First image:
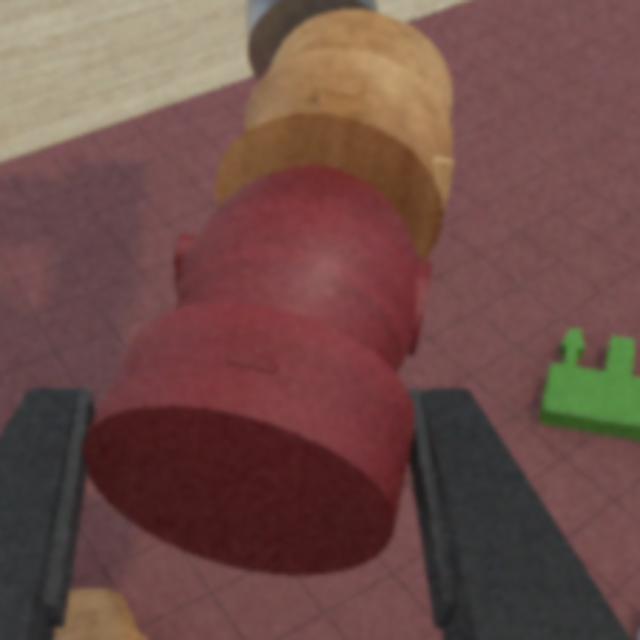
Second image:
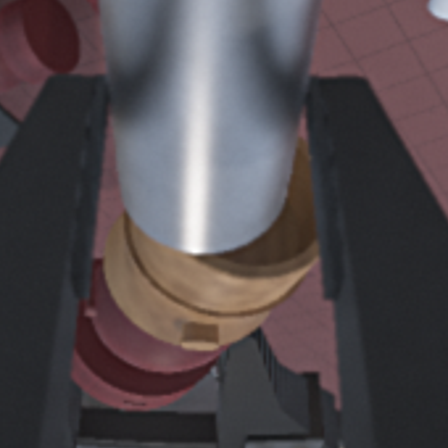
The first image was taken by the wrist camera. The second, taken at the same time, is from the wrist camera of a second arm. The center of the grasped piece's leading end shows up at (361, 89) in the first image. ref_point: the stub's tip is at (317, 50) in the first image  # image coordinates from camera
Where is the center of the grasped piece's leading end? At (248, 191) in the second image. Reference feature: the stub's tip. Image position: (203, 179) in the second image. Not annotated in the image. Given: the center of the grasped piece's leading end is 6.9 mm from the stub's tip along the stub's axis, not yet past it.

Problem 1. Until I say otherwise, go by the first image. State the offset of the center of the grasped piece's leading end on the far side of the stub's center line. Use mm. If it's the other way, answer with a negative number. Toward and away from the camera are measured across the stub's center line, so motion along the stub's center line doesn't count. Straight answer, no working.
3.3
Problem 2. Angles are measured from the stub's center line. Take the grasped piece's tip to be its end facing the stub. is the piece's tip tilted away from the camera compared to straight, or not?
yes
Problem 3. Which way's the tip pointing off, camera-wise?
Away from the camera.
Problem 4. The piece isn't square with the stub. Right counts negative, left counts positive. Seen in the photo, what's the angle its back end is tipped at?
15°
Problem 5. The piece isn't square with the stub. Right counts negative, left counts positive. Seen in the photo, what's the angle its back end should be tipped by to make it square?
-15°
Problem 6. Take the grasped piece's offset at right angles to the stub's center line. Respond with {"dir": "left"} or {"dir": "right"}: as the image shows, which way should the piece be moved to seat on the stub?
{"dir": "left"}
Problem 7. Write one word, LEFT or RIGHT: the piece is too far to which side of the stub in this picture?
RIGHT
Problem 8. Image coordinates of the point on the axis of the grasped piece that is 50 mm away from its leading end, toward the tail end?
(280, 361)
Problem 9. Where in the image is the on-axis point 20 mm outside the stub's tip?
(328, 134)
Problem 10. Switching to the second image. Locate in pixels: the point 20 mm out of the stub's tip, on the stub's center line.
(201, 245)
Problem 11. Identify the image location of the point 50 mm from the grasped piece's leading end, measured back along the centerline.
(155, 315)
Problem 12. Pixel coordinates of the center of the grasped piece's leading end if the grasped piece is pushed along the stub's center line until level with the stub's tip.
(251, 165)
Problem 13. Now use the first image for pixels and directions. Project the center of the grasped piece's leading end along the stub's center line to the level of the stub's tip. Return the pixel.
(355, 62)
